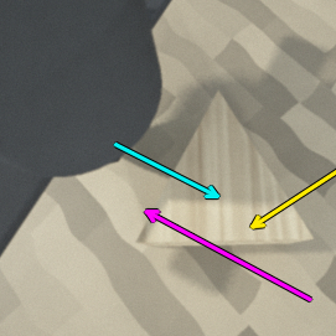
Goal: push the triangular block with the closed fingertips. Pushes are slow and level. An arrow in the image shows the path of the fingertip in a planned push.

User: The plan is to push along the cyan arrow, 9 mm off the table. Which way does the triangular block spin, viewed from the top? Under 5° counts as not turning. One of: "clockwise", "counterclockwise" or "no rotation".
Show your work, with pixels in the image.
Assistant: The push goes from (115, 144) to (217, 196).
In the image, it goes mostly right.
The center of mass is at (220, 193). Projected to the push's height, it's at (219, 197).
The push's line passes through the center of mass.
Pushing right, through the center of mass, slides it with almost no turn.
Answer: no rotation
